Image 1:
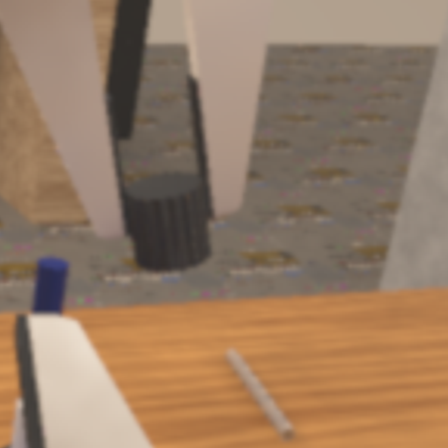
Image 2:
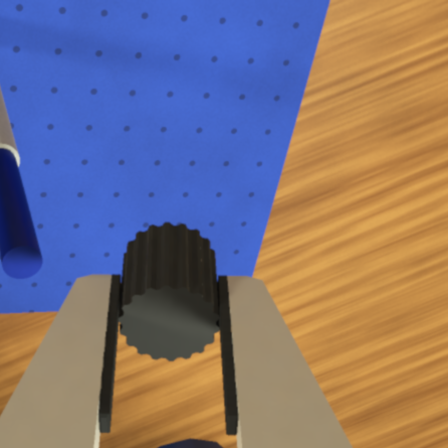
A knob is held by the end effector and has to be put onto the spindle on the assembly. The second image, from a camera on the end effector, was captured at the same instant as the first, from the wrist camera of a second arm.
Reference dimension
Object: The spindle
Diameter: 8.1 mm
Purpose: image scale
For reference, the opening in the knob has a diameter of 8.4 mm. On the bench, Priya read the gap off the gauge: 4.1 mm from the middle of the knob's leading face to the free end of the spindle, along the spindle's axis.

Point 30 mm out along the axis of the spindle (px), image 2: [46, 367]
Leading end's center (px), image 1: [172, 257]
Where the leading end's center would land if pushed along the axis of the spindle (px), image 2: [163, 247]
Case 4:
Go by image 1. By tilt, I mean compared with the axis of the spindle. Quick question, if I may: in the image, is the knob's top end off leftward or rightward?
It is off 16° leftward.
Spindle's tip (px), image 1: [53, 262]
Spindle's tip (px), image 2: [22, 262]
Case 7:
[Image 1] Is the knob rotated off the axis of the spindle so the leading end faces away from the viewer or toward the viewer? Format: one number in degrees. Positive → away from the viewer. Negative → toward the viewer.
4
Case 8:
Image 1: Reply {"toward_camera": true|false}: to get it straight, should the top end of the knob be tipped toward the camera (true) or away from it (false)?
{"toward_camera": false}
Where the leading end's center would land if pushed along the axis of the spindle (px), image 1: [170, 272]
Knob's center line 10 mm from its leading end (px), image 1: [167, 220]
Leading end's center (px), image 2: [169, 259]
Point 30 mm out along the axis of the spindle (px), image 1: [68, 147]
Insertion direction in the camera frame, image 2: [-0.24, -0.57, 0.79]
